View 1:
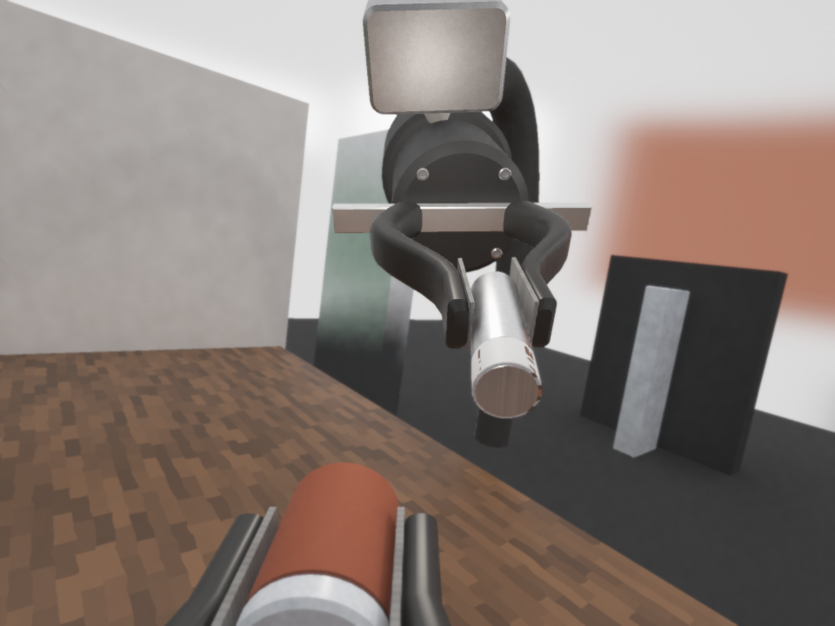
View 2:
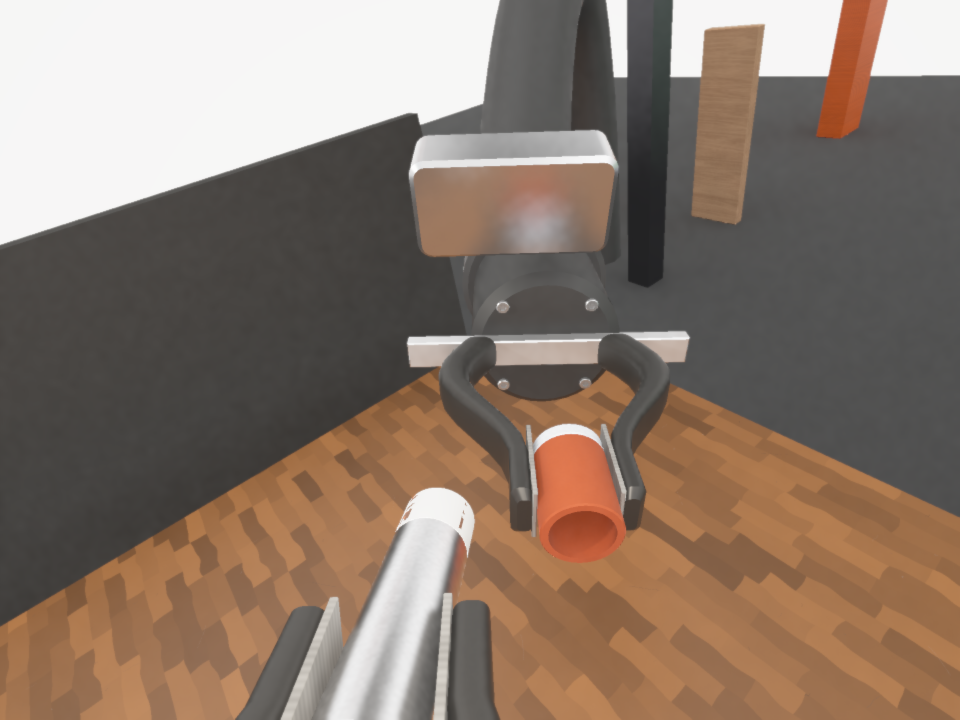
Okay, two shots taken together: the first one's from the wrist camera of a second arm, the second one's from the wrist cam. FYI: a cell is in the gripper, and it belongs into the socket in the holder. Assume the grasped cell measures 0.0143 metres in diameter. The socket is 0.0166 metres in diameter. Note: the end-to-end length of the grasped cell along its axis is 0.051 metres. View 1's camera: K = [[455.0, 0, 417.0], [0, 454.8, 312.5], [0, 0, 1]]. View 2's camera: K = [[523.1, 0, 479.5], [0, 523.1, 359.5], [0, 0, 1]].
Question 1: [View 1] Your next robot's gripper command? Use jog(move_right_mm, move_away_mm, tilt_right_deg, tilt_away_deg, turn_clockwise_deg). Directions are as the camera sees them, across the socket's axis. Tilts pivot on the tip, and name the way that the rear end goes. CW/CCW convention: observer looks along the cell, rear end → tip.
jog(-33.1, 17.6, -6, 13, 0)
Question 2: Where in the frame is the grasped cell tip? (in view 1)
(506, 392)
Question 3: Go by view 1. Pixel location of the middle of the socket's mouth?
(345, 510)
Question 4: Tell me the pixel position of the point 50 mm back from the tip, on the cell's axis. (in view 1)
(493, 292)
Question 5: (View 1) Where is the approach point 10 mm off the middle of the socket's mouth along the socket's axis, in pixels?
(352, 479)
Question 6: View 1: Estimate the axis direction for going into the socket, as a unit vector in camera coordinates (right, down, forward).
[0.00, 0.23, -0.97]
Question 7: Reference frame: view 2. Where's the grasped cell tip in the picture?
(440, 517)
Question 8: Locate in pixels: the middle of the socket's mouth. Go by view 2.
(582, 535)
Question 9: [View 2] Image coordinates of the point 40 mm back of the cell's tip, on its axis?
(382, 691)
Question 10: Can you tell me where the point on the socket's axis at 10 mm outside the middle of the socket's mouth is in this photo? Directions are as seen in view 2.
(589, 570)
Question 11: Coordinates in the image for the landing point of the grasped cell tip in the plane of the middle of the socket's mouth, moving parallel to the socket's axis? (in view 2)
(444, 477)
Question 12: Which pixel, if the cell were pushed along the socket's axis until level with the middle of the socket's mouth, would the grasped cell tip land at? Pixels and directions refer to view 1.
(518, 417)
